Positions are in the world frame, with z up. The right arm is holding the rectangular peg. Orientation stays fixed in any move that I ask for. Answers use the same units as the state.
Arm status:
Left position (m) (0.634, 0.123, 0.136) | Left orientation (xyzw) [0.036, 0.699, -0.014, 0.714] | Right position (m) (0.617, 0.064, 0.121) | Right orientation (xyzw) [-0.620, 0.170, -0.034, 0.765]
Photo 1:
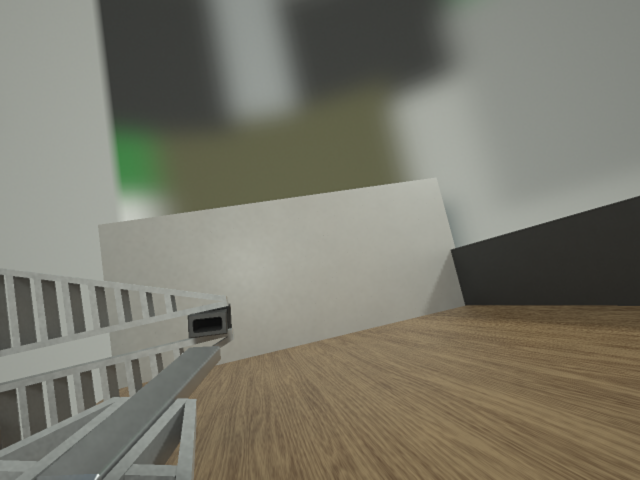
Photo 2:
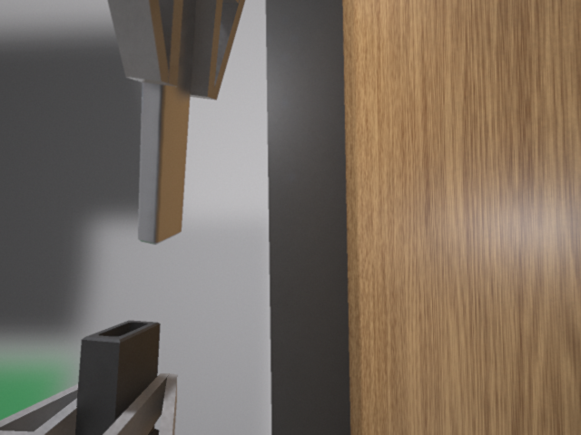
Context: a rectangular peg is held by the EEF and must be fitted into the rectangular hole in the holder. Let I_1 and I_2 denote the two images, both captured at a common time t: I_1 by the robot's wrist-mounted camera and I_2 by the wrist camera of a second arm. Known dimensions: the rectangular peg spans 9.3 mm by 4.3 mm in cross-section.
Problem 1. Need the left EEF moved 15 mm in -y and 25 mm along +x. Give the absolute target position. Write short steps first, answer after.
Now at (0.634, 0.123, 0.136)
Move by (0.025, -0.015, 0.000)
x: 0.634 + 0.025 = 0.659
y: 0.123 - 0.015 = 0.108
z: 0.136 + 0.000 = 0.136
So: (0.659, 0.108, 0.136)
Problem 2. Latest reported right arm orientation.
[-0.620, 0.170, -0.034, 0.765]
